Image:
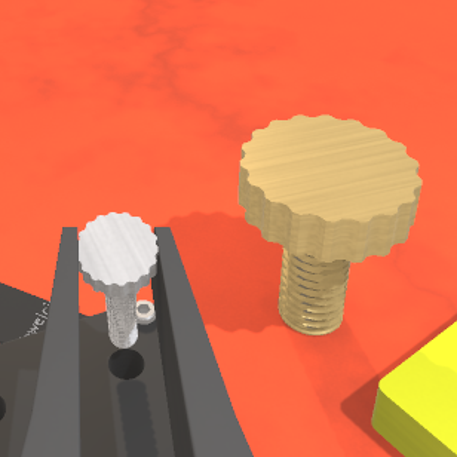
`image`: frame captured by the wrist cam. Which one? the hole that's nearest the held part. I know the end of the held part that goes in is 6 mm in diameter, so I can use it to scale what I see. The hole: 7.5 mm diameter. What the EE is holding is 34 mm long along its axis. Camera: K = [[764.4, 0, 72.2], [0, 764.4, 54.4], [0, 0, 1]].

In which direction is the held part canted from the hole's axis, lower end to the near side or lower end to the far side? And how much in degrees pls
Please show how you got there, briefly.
Lower end at (123, 334)
30 mm back along its center line: (117, 259)
If it were straight, that would be at (118, 223)
The difference has a component of 31.6 px to the near side
At about 3.91 px/mm, that's 31.6 / 3.91 = 8.1 mm
Its top leans asin(8.1 / 30) = 16° that way, so its lower end points to the far side
=> 16° to the far side
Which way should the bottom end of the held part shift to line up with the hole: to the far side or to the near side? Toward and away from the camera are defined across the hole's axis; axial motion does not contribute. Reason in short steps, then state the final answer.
Lower end at (123, 334), hole at (126, 363)
Gap along the axis ≈ 4.9 mm
Pushed straight in, it lands at (124, 351)
Its miss has a component of 12.8 px to the far side
Scale that way ≈ 4.08 px/mm
Offset = 12.8 / 4.08 = 3.1 mm
=> Near side
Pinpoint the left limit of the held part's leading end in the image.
(109, 335)
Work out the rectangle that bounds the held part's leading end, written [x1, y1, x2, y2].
[109, 321, 137, 348]
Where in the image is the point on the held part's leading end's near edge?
(124, 348)
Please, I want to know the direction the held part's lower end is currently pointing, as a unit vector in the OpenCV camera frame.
[0.08, 0.70, 0.71]
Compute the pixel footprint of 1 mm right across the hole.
4.9
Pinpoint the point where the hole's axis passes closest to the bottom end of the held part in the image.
(125, 347)
